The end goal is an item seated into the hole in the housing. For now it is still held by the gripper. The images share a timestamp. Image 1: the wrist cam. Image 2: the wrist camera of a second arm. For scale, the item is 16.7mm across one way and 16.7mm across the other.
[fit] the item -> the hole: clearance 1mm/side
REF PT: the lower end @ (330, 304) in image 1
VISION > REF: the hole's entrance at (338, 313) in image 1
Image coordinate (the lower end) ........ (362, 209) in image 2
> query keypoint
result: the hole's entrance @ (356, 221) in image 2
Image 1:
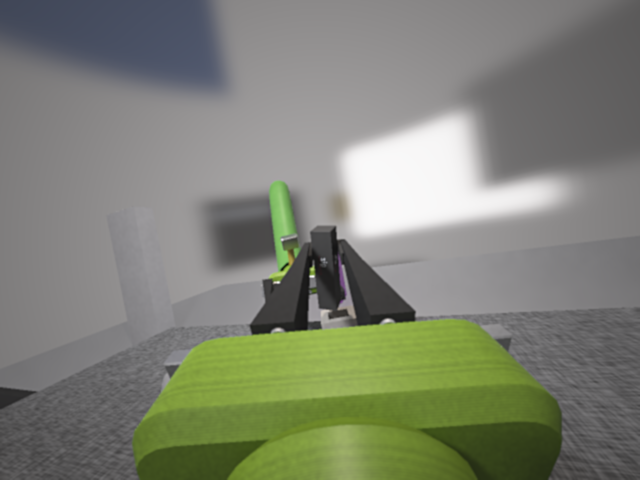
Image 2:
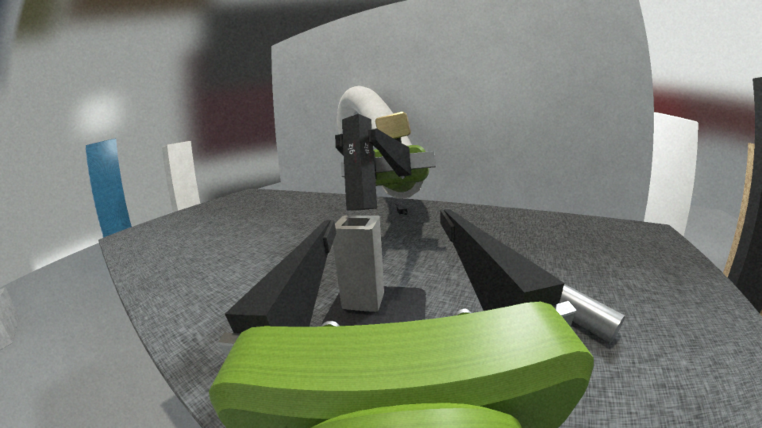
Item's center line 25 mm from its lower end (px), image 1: (328, 280)
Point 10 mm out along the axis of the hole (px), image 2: (355, 209)
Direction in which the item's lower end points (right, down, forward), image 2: [0.07, 1.00, -0.02]
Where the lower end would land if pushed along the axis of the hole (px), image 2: (363, 221)
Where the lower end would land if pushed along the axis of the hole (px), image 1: (332, 315)
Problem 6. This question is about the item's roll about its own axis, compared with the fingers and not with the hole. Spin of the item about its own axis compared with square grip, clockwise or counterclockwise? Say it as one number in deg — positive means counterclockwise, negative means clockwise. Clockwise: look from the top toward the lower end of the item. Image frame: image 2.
-20
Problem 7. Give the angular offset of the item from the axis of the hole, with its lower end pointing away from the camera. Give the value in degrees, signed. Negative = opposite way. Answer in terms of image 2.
-18
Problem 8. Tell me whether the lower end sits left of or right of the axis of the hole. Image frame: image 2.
Right
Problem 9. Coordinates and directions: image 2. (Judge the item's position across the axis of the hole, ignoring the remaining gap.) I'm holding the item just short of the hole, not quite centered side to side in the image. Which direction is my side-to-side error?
Rightward.
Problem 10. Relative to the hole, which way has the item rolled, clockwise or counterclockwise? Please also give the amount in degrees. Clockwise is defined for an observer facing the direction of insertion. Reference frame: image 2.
22° clockwise
